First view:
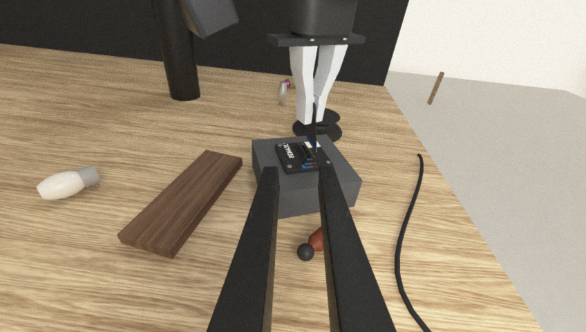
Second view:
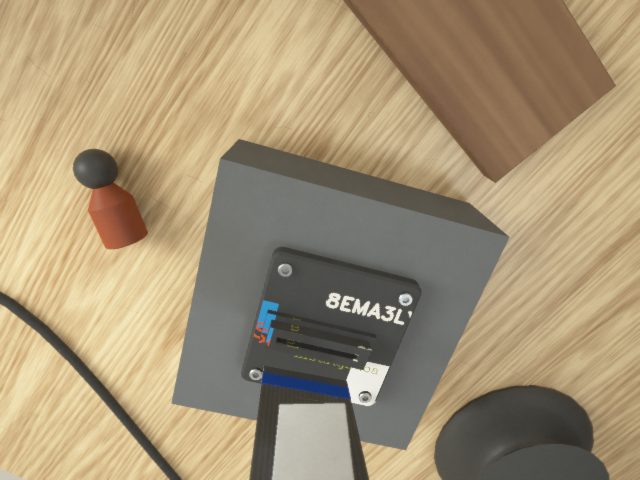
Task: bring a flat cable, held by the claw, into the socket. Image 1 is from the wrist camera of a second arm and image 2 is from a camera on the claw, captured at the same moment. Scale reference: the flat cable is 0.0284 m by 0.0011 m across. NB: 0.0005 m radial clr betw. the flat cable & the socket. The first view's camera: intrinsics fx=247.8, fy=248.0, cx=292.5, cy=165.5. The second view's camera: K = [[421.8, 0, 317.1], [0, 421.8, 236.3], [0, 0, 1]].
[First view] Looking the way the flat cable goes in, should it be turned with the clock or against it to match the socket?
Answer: With it
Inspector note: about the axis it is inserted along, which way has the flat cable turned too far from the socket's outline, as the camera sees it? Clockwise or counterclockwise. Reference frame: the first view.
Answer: counterclockwise
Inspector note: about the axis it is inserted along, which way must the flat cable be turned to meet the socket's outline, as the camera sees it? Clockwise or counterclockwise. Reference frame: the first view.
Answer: clockwise
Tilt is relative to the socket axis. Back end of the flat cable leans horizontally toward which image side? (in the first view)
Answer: Left
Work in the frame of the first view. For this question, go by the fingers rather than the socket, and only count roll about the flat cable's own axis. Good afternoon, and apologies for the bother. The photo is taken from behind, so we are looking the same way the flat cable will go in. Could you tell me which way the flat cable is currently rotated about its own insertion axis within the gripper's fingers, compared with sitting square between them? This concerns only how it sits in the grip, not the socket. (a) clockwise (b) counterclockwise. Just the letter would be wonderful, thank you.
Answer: a
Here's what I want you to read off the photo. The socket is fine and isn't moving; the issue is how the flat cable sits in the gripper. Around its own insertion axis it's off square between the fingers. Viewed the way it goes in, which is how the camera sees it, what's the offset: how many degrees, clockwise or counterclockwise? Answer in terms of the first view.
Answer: 14 degrees clockwise
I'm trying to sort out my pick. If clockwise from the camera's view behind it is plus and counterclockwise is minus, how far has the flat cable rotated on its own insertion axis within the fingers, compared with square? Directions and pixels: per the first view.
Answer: 14°
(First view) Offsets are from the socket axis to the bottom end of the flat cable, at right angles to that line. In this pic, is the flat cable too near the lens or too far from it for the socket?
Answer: Too near
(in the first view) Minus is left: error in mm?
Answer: 5.9 mm
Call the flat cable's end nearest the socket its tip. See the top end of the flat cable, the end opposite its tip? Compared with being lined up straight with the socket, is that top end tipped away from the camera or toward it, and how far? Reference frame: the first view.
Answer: Toward the camera, 4 degrees.
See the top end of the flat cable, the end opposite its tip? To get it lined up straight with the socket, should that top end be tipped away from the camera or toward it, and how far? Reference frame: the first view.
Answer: Away from the camera, 4 degrees.
